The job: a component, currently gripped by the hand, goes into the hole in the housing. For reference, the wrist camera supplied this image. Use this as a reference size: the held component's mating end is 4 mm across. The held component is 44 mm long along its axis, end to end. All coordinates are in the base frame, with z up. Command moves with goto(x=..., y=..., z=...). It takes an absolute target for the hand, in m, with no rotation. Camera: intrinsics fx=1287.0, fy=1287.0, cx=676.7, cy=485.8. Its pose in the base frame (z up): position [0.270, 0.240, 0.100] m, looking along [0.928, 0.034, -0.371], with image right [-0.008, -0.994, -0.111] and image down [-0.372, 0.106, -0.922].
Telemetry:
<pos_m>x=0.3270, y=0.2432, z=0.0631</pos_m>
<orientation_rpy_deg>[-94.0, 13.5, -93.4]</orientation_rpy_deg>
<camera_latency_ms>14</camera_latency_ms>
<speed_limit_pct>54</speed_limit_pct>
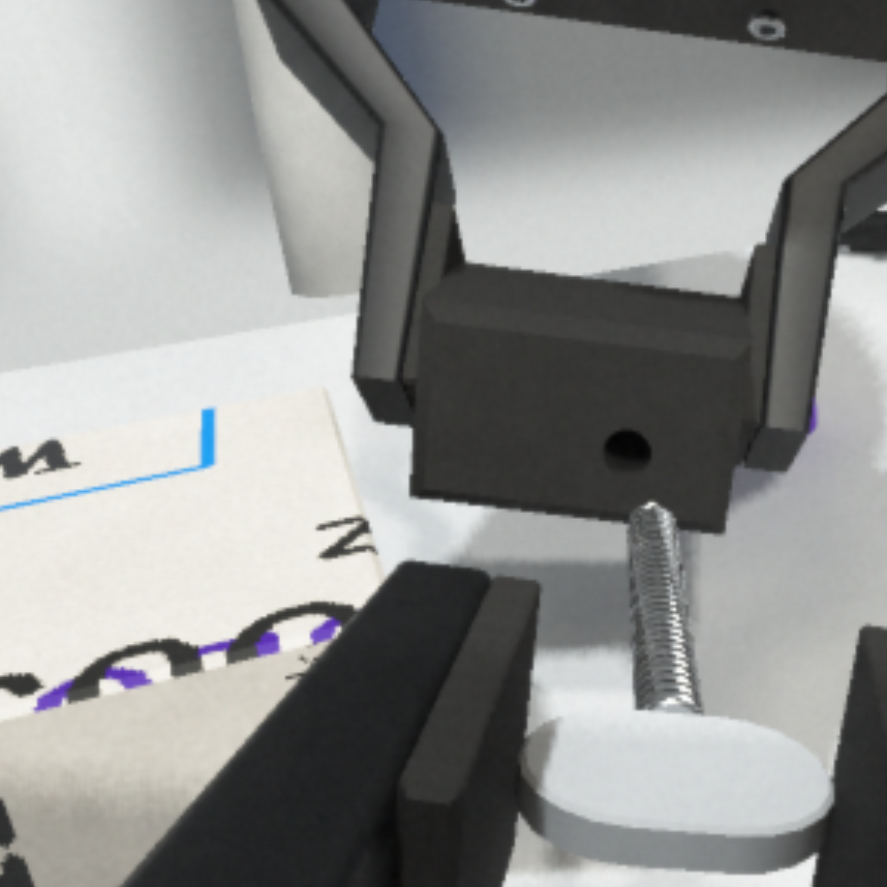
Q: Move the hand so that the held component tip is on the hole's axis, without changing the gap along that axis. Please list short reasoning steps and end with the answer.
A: Now at x=0.3270, y=0.2432, z=0.0631
Move by x=0.0000, y=0.0028, z=-0.0002
x: 0.3270 + 0.0000 = 0.3270
y: 0.2432 + 0.0028 = 0.2460
z: 0.0631 - 0.0002 = 0.0629
Answer: goto(x=0.3270, y=0.2460, z=0.0629)

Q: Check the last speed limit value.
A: 54%

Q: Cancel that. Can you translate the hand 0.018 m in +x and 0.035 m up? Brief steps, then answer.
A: Now at x=0.3270, y=0.2432, z=0.0631
Move by x=0.0180, y=0.0000, z=0.0350
x: 0.3270 + 0.0180 = 0.3450
y: 0.2432 + 0.0000 = 0.2432
z: 0.0631 + 0.0350 = 0.0981
Answer: goto(x=0.3450, y=0.2432, z=0.0981)
